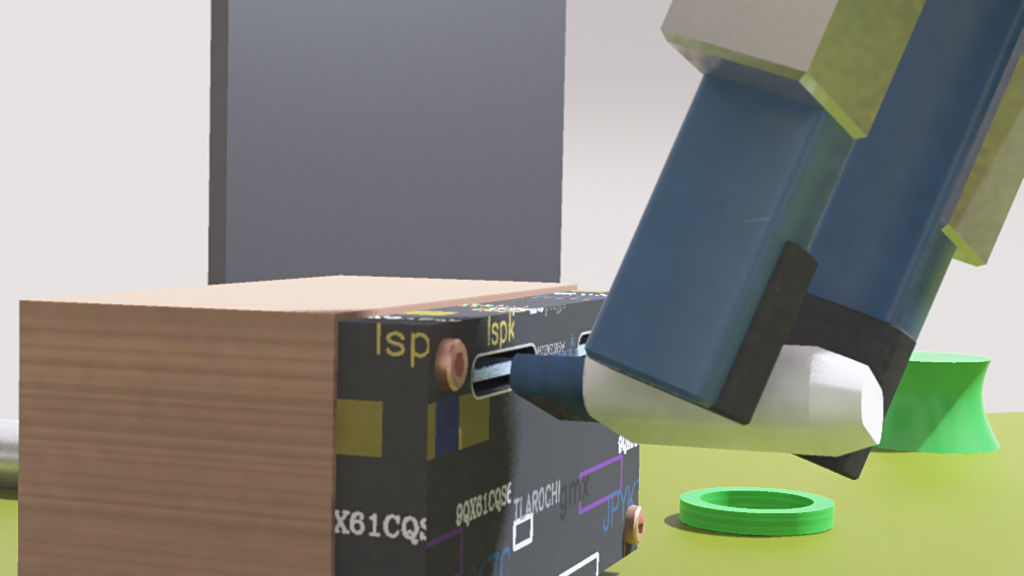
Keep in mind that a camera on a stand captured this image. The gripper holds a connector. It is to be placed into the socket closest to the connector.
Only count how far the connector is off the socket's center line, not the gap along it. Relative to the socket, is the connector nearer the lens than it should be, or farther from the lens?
Nearer
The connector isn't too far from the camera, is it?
No, it isn't.
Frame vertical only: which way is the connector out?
Toward the bottom
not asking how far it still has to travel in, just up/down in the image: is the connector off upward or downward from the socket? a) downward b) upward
a
